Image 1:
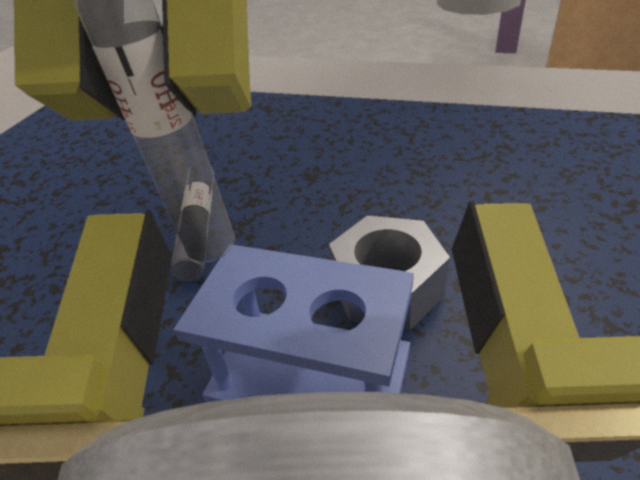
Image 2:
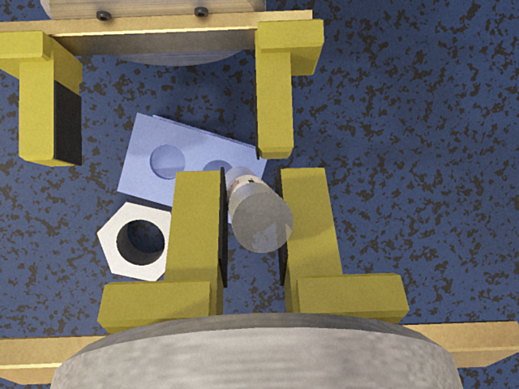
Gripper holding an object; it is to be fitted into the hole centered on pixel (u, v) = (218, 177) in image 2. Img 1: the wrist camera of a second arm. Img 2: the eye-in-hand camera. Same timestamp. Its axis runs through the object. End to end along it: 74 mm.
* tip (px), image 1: [211, 246]
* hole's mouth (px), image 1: [259, 296]
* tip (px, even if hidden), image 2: [239, 182]
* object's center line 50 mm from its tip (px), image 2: [251, 203]
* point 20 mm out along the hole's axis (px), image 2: [216, 183]
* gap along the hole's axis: 20.9 mm
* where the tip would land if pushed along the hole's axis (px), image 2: [239, 176]
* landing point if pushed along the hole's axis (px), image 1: [227, 299]

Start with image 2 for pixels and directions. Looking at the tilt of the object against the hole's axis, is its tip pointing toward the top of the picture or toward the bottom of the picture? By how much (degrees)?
down, 1°

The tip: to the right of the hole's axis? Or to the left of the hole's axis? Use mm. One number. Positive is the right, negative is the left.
+9.5

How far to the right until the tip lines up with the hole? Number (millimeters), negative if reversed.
-9.5

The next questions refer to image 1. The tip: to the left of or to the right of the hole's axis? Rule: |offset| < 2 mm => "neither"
left
